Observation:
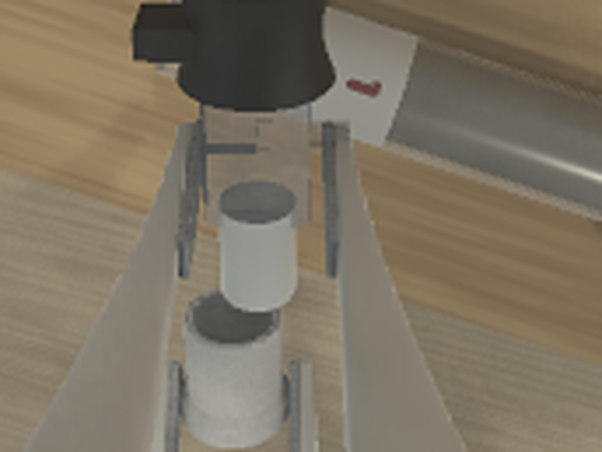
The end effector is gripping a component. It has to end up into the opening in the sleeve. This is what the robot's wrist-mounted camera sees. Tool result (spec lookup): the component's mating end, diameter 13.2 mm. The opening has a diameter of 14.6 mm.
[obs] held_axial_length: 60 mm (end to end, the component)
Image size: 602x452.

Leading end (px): (258,288)
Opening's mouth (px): (233,315)
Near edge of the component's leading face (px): (258,311)
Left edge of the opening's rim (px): (192,316)
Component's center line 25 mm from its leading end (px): (257,169)
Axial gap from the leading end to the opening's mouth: 6.4 mm
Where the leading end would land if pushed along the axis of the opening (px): (258,316)
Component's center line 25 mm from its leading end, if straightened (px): (257,169)
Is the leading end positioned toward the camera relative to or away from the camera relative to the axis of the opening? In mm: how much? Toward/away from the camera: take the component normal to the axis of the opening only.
Toward, 0.7 mm
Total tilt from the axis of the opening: 0.0°
